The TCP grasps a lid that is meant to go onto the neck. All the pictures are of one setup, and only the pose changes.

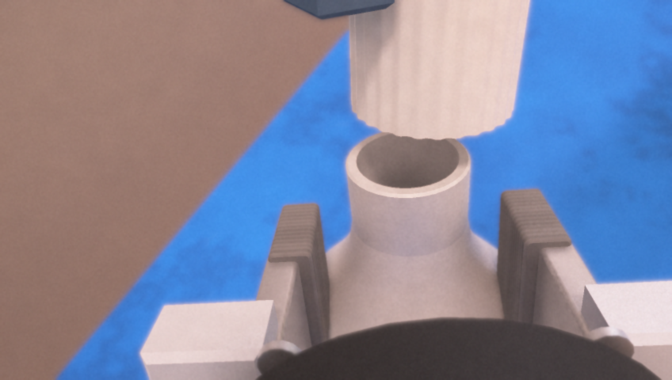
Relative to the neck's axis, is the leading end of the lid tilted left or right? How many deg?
3.3° left
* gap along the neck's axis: 8.7 mm

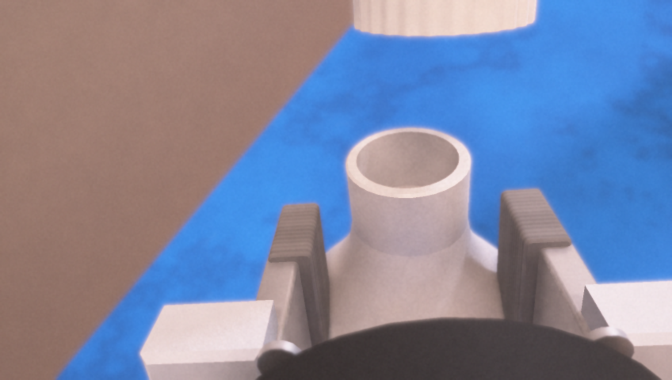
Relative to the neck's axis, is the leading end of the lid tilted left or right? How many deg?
1.1° left
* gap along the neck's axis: 23.4 mm

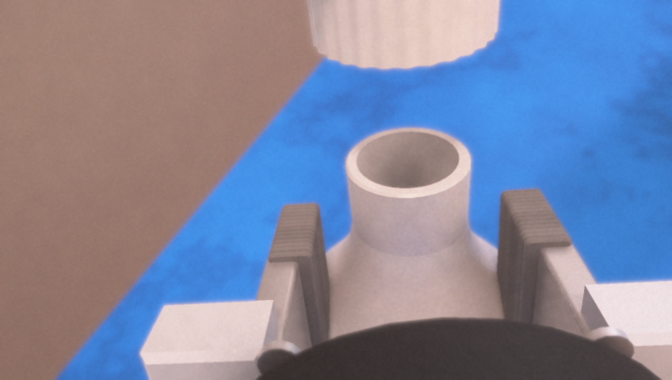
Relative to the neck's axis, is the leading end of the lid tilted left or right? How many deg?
0.0°
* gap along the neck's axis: 23.9 mm

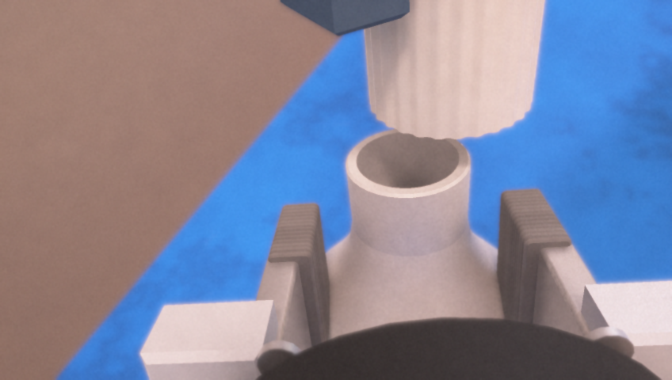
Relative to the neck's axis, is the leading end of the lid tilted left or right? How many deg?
0.0°
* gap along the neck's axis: 8.9 mm

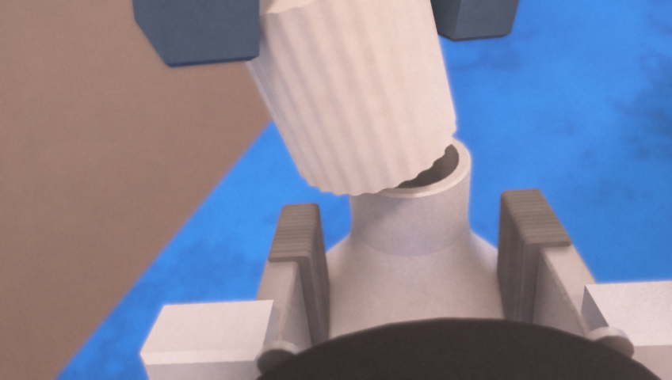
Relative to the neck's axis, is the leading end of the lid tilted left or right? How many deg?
12.1° right
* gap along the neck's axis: 6.3 mm

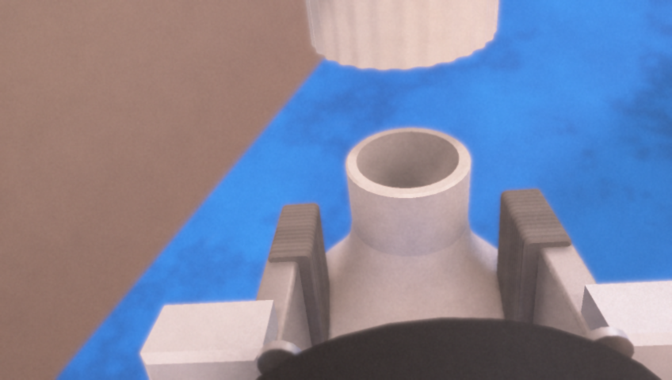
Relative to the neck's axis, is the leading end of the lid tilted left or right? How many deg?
0.0°
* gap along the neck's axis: 24.1 mm

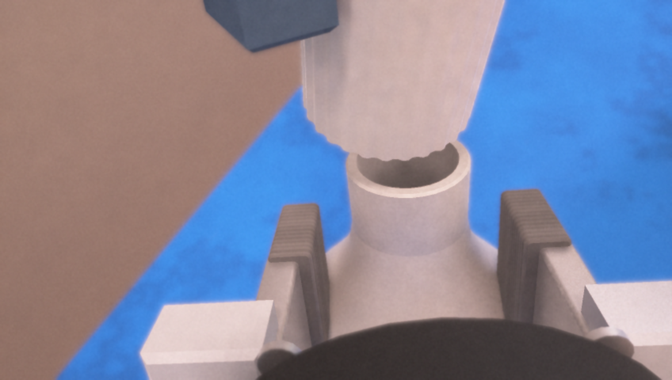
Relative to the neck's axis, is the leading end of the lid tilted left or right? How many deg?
7.9° left
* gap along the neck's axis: 12.6 mm

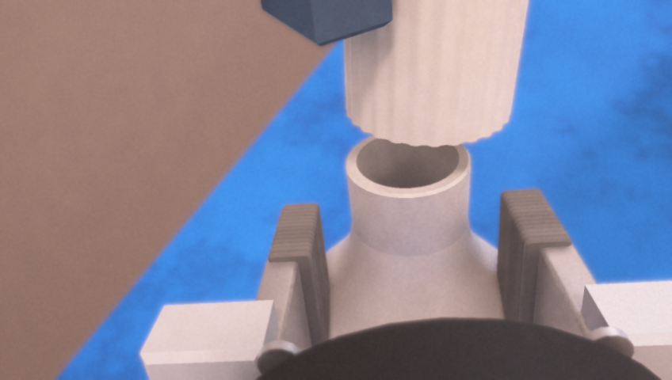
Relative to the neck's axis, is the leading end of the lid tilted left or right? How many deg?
3.5° left
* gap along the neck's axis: 8.9 mm
